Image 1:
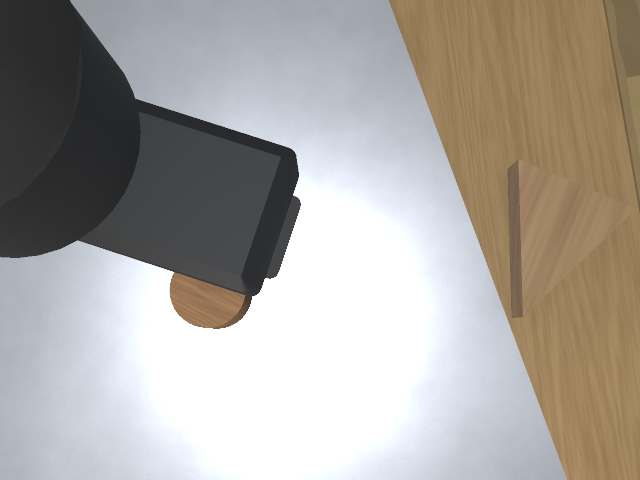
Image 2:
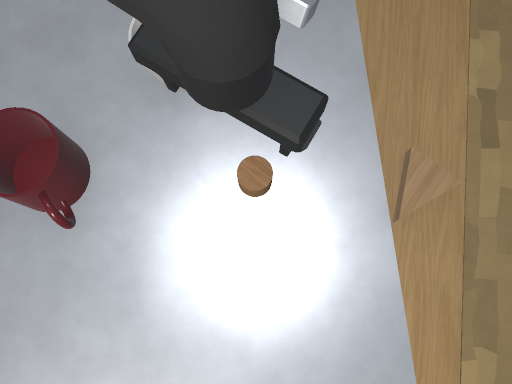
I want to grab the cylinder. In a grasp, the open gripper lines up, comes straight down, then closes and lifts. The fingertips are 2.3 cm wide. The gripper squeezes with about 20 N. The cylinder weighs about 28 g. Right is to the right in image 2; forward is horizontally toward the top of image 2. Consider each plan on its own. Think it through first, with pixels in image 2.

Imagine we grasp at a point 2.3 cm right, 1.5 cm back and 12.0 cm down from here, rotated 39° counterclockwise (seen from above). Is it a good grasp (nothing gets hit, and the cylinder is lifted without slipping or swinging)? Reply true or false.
Open fingertips: (209, 165) and (306, 152)
Their height above the table: 0.9 cm
Way in: clear.
The fingers overlap it by 3.1 cm from their tips.
They meet a corner or a slope.
That's too steep for friction to hold.
Answer: false

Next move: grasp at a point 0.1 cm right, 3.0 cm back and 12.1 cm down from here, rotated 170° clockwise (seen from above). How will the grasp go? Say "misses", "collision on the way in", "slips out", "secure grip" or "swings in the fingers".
Open fingertips: (193, 156) and (284, 189)
Their height above the table: 0.9 cm
Way in: clear.
The fingers overlap it by 3.1 cm from their tips.
Width at the pads: 3.8 cm
Once gripped, the pads press on it head-on.
Weight: about 28 g
Center of mass: (254, 176), 0.0 cm horizontally from the middle of where it's gripped
The pads can hold that.
Answer: secure grip

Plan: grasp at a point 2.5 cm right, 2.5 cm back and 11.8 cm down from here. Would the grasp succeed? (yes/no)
Open fingertips: (217, 143) and (302, 192)
Their height above the table: 1.2 cm
Way in: clear.
The fingers overlap it by 2.8 cm from their tips.
Width at the pads: 3.7 cm
Once gripped, the pads press on it about 10° from head-on.
Weight: about 28 g
Center of mass: (254, 176), 1.2 cm horizontally from the middle of where it's gripped
The pads can hold that.
Answer: yes

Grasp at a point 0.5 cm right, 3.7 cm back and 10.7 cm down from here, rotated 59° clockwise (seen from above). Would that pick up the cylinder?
Open fingertips: (241, 128) and (241, 226)
Their height above the table: 2.2 cm
Way in: clear.
The fingers overlap it by 1.8 cm from their tips.
Width at the pads: 3.6 cm
Once gripped, the pads press on it about 15° from head-on.
Weight: about 28 g
Center of mass: (254, 176), 1.2 cm horizontally from the middle of where it's gripped
The pads can hold that.
Answer: Yes.
